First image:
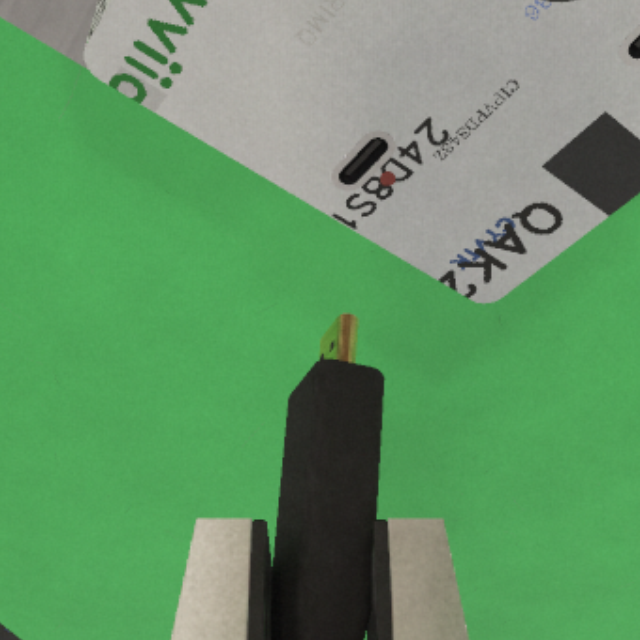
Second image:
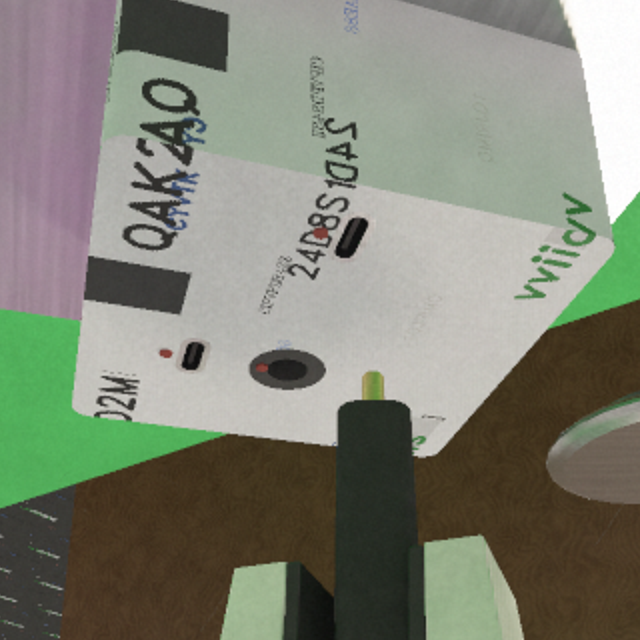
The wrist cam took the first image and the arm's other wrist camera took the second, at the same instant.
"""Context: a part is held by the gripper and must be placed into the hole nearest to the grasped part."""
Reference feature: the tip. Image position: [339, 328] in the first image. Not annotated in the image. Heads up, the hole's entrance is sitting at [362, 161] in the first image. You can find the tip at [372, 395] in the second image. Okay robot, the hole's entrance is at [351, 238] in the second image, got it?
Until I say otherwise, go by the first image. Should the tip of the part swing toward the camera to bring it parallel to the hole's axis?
No
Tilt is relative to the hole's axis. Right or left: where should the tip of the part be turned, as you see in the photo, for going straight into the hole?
left
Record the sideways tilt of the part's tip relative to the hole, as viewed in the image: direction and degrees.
Right, 4°
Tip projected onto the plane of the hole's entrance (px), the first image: [339, 179]
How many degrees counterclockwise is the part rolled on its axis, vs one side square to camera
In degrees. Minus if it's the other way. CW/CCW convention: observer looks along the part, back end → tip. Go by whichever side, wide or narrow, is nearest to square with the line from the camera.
-17
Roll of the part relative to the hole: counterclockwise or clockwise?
Counterclockwise
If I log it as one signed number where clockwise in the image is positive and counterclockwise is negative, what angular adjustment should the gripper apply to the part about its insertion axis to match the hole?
18°
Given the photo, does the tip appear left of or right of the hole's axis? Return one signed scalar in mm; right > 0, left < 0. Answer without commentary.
-3.1
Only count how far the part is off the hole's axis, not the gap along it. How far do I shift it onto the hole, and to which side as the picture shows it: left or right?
3.1 mm to the right
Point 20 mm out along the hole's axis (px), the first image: [365, 272]
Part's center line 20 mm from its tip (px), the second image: [375, 531]
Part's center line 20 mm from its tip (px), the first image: [326, 493]
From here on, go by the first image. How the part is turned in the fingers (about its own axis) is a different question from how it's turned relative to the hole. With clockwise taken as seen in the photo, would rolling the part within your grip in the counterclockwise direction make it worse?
No
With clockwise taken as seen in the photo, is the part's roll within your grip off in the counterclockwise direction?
No
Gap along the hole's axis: 26.1 mm
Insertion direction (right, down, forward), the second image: [-0.04, -0.91, 0.42]
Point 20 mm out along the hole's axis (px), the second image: [355, 368]
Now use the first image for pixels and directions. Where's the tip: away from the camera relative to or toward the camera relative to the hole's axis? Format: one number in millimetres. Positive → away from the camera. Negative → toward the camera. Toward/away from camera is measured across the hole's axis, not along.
2.8
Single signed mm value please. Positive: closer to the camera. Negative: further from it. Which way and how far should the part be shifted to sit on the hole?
2.8
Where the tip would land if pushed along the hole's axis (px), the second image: [365, 218]
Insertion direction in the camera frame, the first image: [0.01, -0.83, 0.56]
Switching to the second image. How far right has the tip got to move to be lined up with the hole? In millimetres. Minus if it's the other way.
-2.0
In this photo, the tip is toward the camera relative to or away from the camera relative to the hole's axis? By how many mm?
Toward, 3.7 mm
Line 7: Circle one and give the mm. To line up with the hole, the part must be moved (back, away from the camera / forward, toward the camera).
Back, away from the camera, 3.7 mm
